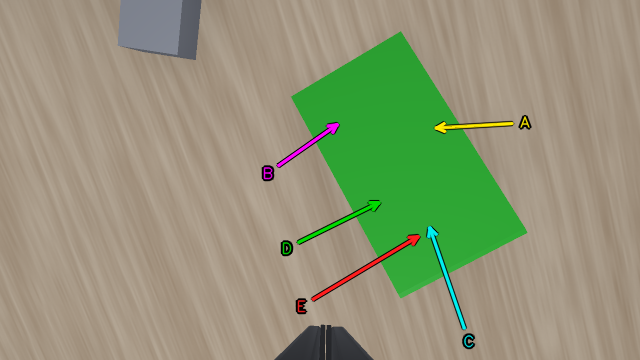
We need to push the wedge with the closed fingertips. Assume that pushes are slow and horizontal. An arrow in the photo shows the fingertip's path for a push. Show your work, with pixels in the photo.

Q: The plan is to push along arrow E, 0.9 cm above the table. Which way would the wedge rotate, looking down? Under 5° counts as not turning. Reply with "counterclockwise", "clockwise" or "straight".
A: Center of mass: (412, 183)
Path: (313, 299) to (417, 236)
Looking along the push, its line passes 2.2 cm right of the center of mass.
Pushing on the right turns it counterclockwise.
Answer: counterclockwise
